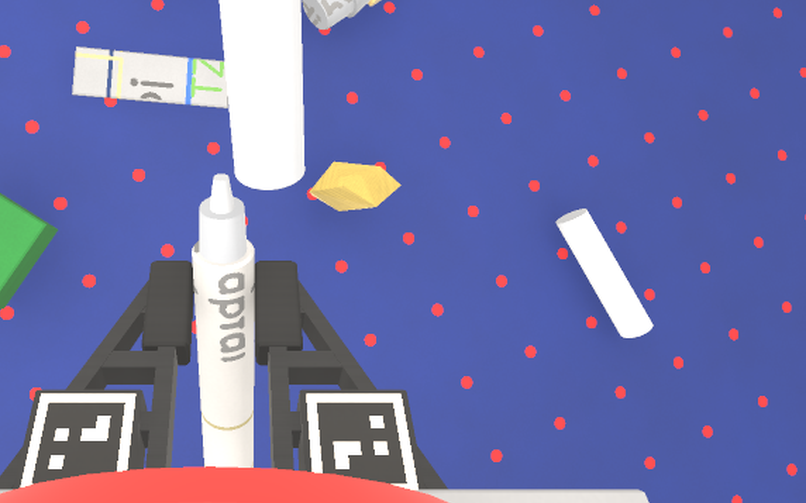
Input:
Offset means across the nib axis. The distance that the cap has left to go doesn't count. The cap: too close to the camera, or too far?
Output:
Too close
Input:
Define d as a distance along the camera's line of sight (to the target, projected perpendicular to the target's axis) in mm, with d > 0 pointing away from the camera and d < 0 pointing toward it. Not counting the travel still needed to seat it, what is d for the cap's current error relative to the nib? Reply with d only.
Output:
-1
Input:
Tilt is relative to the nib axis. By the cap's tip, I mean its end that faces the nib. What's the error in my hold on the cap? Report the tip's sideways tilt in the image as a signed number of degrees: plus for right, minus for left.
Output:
4°
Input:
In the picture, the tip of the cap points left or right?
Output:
right
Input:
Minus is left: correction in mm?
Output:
-8 mm
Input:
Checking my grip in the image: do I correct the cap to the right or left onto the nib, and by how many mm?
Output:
Left, 8 mm
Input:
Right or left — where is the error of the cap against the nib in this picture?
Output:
Right
